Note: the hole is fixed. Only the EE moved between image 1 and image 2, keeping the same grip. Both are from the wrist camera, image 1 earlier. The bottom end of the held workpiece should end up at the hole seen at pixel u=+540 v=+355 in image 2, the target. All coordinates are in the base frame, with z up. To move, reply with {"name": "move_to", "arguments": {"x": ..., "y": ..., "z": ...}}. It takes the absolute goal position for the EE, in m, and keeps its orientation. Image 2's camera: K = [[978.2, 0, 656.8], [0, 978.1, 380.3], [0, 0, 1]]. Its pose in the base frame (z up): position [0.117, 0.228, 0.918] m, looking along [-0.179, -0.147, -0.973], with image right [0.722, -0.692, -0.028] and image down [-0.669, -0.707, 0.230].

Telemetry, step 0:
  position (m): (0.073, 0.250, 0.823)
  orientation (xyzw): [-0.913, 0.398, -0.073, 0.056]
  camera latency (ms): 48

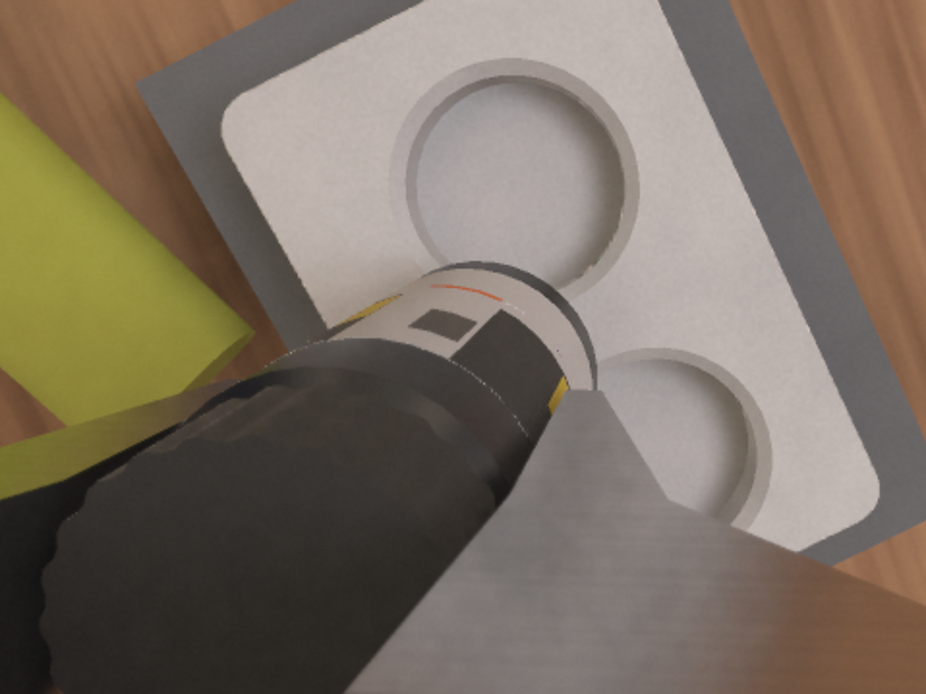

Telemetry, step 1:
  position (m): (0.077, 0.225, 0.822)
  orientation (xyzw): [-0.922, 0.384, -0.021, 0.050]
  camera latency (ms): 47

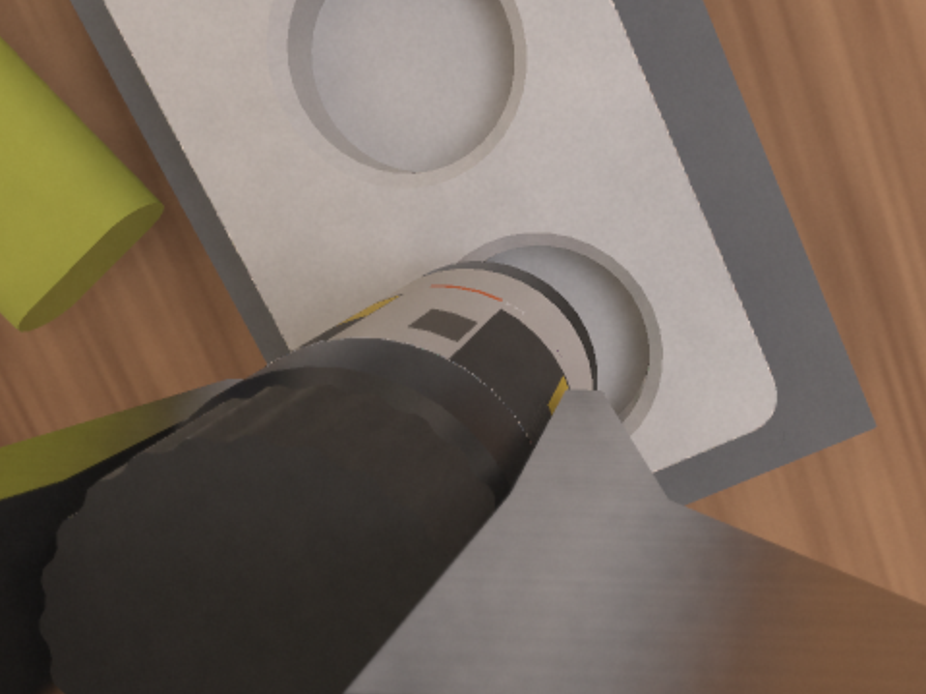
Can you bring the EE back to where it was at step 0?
{"name": "move_to", "arguments": {"x": 0.073, "y": 0.250, "z": 0.823}}
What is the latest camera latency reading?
47 ms
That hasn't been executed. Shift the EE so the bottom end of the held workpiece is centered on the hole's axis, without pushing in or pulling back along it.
{"name": "move_to", "arguments": {"x": 0.081, "y": 0.221, "z": 0.822}}
